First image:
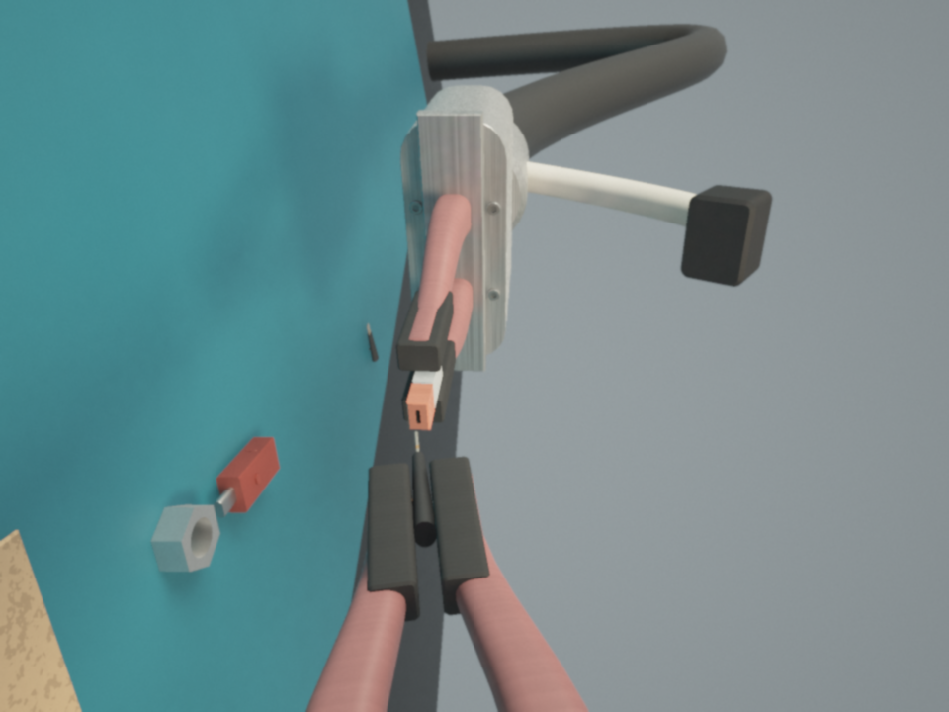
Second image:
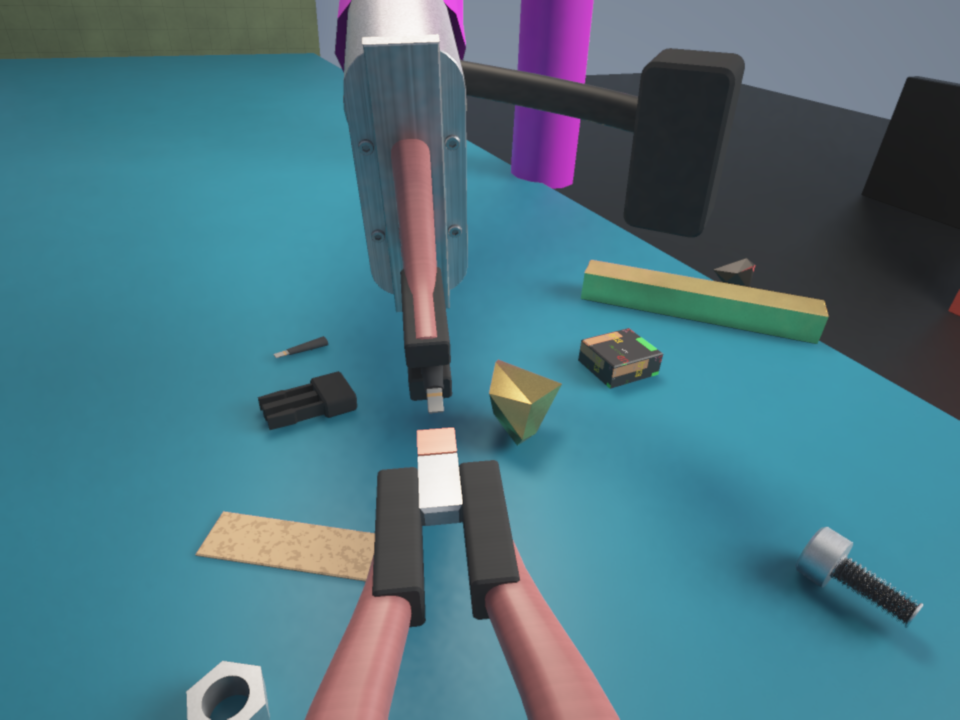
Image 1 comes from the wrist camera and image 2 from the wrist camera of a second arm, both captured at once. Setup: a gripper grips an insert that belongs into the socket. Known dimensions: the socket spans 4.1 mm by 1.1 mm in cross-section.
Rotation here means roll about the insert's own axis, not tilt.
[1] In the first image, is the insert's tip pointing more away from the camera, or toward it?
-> Away
